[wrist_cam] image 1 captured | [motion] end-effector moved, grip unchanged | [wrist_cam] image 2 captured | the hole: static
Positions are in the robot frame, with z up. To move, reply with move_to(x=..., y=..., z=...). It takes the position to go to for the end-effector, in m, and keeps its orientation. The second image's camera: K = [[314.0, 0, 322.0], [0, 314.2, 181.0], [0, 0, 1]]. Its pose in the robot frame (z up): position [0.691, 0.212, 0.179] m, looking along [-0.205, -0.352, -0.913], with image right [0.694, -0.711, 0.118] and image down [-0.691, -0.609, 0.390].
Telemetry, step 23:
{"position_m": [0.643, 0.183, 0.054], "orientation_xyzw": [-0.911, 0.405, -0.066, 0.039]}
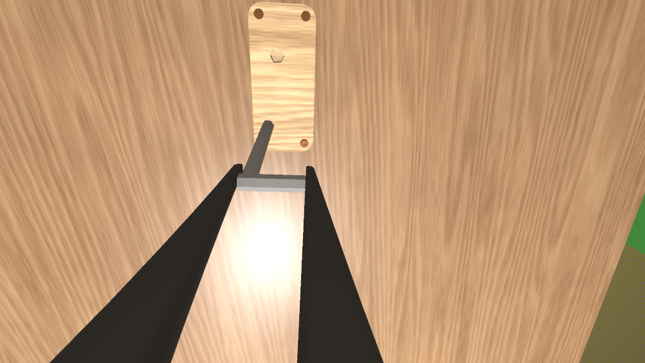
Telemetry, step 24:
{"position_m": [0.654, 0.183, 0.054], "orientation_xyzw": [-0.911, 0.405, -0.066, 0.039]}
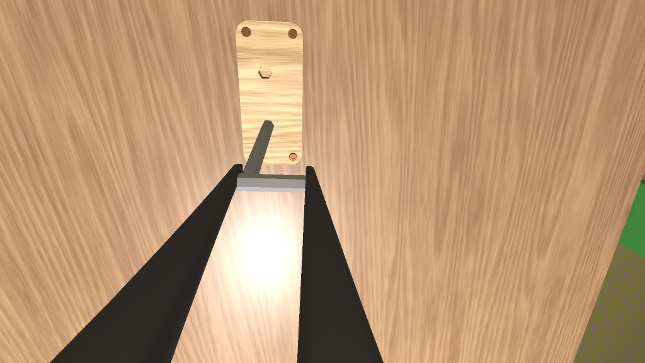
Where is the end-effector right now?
[0.654, 0.183, 0.054]
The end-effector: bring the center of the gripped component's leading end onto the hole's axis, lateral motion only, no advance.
move_to(x=0.675, y=0.203, z=0.054)
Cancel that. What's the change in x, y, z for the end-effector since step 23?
[0.011, 0.000, 0.000]
